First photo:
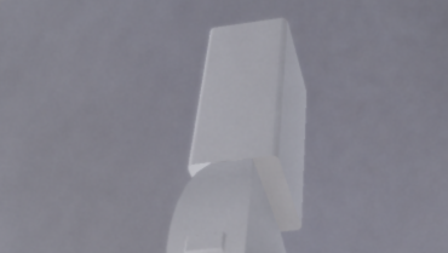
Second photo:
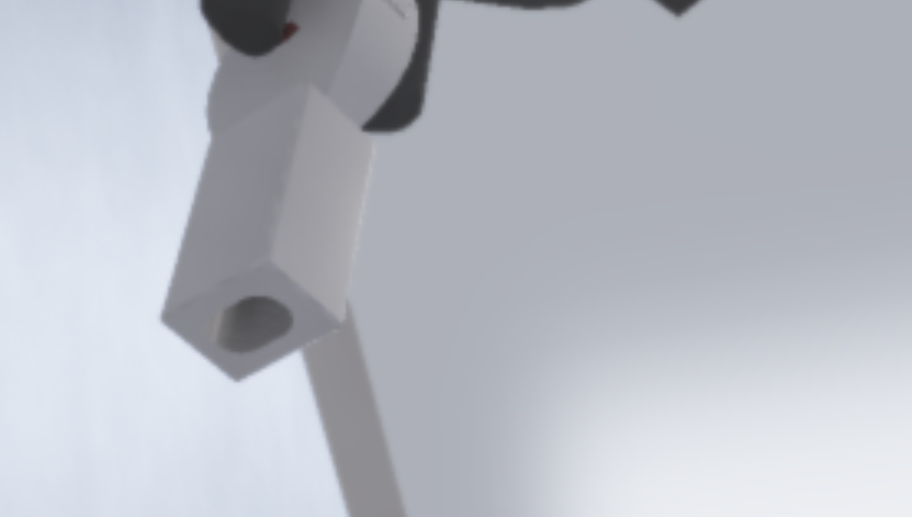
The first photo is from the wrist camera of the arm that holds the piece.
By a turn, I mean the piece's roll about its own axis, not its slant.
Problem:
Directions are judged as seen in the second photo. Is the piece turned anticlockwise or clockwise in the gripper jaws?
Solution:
Clockwise

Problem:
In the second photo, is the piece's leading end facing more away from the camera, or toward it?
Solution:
Toward
